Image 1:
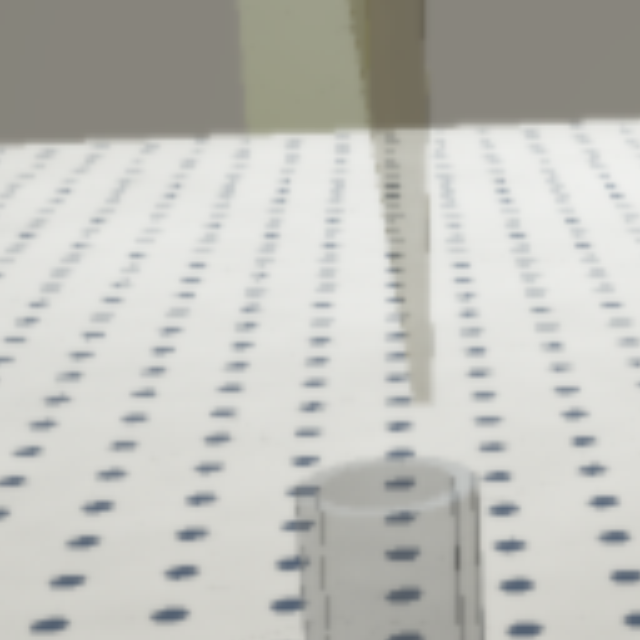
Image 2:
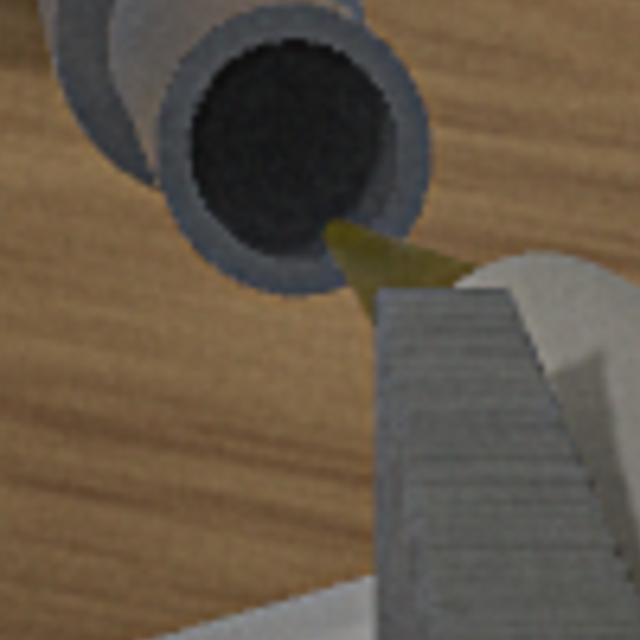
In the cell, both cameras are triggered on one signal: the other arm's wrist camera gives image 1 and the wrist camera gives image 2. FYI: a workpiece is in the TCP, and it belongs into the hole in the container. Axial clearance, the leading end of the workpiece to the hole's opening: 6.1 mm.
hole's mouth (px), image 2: (293, 148)
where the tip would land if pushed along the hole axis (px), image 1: (426, 474)
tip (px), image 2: (339, 235)
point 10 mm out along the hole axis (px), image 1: (380, 363)
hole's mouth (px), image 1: (387, 484)
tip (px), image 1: (423, 402)
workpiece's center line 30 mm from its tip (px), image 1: (389, 28)
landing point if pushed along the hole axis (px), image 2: (324, 215)
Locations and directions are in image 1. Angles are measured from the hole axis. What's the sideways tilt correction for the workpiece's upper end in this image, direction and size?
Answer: Right, 2.2°
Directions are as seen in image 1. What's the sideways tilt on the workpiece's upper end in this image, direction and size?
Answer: Left, 2.2°
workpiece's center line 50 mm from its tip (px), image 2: (568, 429)
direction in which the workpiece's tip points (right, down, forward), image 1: [0.05, 0.98, 0.18]
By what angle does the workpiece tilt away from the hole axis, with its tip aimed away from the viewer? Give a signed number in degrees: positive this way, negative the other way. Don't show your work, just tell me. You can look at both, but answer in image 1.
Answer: -2.0
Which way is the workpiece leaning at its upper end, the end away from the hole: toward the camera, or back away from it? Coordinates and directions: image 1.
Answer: Back away from it
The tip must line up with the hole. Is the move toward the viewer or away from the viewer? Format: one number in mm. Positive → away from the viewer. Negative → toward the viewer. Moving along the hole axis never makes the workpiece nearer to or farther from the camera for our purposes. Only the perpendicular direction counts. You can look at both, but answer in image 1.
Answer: -2
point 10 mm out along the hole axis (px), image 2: (315, 178)
